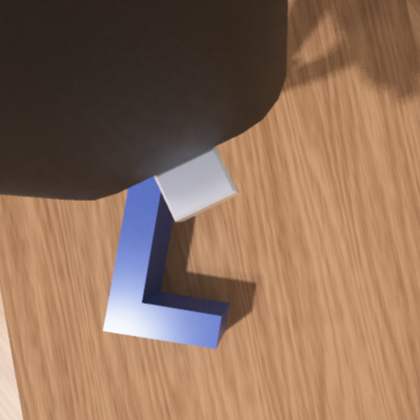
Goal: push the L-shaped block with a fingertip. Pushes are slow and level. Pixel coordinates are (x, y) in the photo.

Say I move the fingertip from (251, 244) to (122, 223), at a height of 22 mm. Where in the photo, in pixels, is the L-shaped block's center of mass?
(158, 262)

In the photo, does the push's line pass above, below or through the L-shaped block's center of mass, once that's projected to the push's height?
Above it

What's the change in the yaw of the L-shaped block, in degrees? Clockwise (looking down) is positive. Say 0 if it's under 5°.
-33
